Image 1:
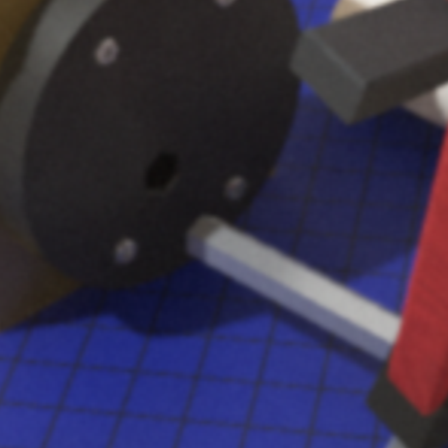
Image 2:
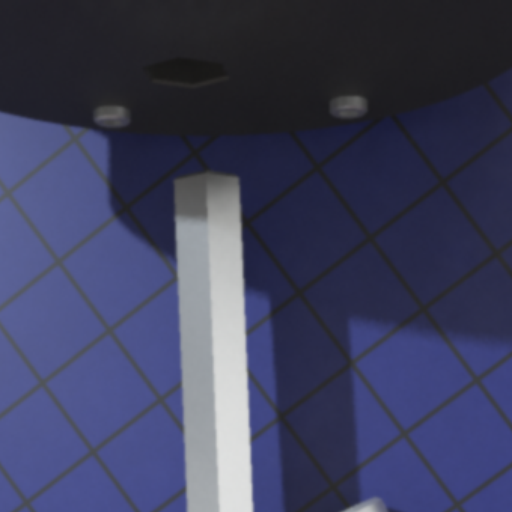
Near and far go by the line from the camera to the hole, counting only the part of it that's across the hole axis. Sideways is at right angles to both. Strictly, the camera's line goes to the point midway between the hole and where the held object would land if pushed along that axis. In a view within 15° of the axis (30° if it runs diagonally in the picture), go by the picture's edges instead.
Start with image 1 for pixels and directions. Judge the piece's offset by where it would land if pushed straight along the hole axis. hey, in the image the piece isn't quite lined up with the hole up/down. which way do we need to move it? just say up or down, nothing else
up

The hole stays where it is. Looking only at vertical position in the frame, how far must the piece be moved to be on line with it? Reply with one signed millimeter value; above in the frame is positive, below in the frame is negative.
+5.8 mm

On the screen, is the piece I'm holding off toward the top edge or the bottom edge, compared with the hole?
bottom

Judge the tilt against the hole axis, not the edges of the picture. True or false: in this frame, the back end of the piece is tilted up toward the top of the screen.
True

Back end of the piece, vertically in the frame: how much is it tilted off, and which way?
3°, up

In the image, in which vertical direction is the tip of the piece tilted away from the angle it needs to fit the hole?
Down

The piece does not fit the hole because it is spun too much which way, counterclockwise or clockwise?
clockwise

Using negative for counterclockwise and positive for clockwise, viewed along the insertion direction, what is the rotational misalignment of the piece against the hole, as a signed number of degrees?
+7°

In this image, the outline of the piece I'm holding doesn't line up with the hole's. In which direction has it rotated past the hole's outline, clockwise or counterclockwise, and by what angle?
Clockwise, 7°.

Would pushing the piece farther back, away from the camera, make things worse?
Yes
